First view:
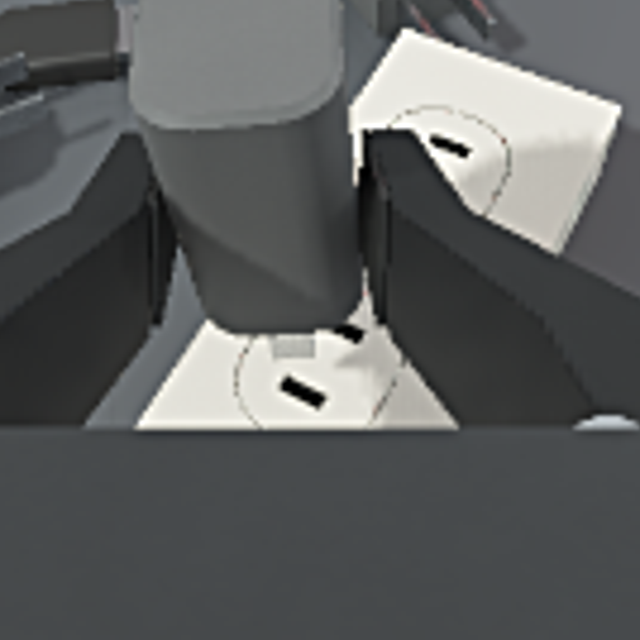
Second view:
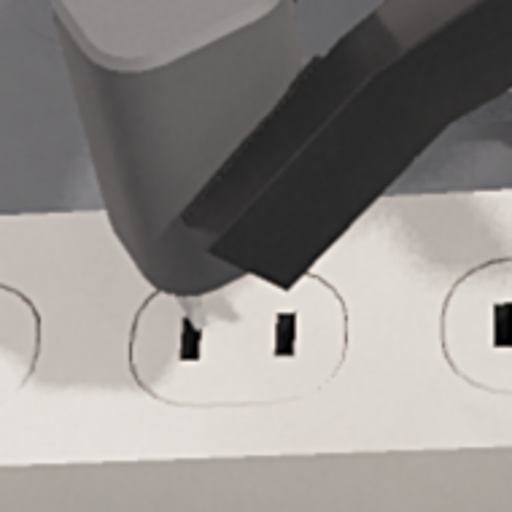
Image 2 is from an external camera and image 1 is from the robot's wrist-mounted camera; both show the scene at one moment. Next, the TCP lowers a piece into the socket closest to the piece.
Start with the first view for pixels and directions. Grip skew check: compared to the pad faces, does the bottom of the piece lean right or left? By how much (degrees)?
Right, 7°
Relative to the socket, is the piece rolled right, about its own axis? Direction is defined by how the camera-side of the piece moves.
Yes
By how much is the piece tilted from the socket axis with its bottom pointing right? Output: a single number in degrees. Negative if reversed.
4
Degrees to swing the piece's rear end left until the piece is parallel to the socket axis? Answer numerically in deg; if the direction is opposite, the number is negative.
-4
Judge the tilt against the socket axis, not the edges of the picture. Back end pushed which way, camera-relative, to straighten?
Toward the camera.
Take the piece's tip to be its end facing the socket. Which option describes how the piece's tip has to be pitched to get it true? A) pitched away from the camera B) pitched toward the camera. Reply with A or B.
A
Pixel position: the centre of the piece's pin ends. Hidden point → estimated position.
(293, 316)
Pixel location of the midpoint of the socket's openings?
(322, 359)
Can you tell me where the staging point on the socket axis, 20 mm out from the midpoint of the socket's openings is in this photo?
(319, 298)
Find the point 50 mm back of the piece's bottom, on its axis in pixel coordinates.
(247, 92)
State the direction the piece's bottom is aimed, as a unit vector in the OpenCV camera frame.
[0.14, 0.60, 0.79]
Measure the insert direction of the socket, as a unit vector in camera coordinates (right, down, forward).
[0.08, 0.58, 0.81]
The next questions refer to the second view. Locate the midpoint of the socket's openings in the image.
(238, 336)
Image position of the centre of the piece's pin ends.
(235, 290)
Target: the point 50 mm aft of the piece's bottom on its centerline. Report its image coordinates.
(177, 32)
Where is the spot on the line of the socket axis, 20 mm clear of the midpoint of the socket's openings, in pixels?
(217, 238)
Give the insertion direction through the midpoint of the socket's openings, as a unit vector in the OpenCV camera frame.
[0.13, 0.66, 0.74]
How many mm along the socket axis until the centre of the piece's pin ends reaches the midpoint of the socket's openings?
14 mm
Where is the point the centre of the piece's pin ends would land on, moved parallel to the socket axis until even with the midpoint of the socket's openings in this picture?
(248, 357)
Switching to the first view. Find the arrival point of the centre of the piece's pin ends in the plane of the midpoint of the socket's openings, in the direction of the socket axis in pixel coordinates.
(297, 357)
